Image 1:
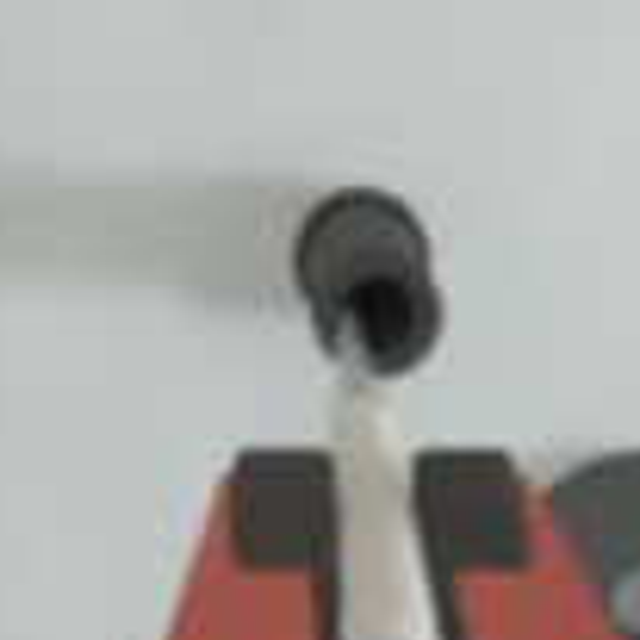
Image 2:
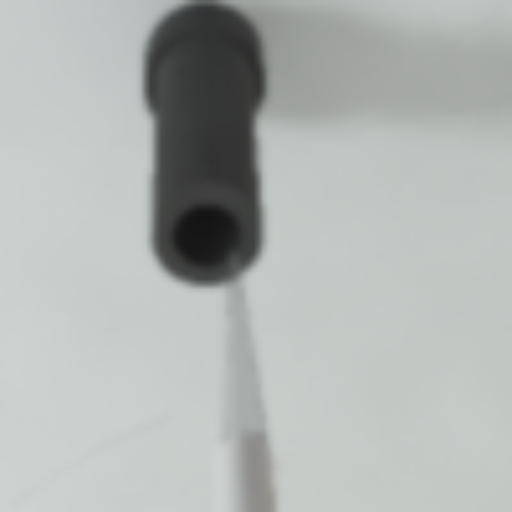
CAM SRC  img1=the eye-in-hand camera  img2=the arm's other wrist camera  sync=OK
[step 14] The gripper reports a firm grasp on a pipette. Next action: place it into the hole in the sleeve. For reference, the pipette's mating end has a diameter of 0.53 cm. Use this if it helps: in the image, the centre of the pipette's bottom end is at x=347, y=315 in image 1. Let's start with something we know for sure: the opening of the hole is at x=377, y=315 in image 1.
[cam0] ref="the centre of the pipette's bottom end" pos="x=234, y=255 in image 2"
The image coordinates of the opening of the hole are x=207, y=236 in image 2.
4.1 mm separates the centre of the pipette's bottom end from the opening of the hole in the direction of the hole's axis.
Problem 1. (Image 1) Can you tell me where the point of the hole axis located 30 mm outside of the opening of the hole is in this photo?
x=389, y=360
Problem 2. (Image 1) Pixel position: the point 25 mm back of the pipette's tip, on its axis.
x=354, y=367
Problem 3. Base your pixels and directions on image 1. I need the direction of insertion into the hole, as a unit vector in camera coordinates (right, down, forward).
[0.03, -0.24, 0.97]
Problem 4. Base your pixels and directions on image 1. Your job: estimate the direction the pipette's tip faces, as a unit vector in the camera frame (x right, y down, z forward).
[0.03, -0.29, 0.96]
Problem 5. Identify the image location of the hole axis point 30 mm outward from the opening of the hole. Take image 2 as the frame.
x=209, y=357
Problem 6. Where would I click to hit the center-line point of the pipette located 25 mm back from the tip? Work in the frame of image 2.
x=239, y=347
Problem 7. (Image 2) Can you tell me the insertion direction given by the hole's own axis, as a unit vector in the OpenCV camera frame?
[0.03, -0.63, 0.78]
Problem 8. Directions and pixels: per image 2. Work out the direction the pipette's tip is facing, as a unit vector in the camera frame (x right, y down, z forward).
[0.03, -0.58, 0.81]
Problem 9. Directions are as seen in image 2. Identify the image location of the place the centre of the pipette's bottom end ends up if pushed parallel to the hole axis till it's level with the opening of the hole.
x=234, y=240
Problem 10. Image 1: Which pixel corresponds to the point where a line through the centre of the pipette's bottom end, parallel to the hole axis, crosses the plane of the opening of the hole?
x=346, y=310
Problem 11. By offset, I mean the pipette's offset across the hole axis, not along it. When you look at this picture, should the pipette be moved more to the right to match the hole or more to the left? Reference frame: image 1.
right
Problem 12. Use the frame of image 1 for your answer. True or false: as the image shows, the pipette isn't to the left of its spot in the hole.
False
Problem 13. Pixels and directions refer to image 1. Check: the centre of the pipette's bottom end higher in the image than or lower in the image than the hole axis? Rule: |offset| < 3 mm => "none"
none
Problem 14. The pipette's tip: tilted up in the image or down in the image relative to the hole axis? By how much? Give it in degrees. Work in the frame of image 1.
3° up
